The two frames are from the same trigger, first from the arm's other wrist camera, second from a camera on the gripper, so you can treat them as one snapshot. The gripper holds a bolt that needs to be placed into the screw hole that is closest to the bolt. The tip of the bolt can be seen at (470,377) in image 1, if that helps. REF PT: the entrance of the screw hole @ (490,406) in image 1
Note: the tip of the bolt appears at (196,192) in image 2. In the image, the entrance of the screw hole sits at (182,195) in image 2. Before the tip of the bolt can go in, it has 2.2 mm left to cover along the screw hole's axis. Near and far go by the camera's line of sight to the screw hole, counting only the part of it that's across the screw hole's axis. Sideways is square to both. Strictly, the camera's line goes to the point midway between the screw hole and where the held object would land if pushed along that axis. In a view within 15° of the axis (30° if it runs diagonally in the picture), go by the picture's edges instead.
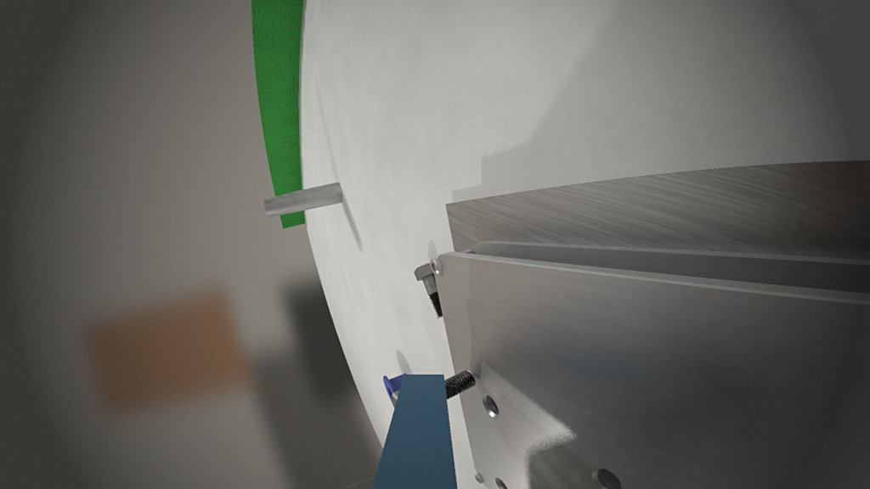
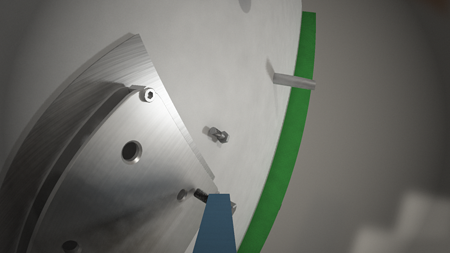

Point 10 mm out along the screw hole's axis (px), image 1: (470,417)
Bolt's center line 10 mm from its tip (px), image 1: (450,387)
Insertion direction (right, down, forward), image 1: [0.87, -0.23, 0.43]
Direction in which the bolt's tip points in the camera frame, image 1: [0.85, -0.20, 0.49]
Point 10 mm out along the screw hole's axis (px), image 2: (193,201)
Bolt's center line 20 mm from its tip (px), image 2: (217,204)
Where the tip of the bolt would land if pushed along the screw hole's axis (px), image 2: (194,191)
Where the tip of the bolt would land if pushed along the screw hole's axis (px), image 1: (474,375)

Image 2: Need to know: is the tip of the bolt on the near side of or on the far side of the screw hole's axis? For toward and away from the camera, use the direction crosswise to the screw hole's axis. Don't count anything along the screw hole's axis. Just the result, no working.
Far side

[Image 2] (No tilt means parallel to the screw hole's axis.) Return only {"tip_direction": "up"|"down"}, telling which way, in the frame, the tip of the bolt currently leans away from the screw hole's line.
{"tip_direction": "up"}

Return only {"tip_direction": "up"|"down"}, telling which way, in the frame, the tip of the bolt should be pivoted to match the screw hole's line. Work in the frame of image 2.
{"tip_direction": "down"}

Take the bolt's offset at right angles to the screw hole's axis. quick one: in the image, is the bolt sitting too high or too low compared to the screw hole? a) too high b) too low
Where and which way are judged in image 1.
a

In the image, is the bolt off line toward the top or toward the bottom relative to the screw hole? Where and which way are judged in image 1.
Toward the top
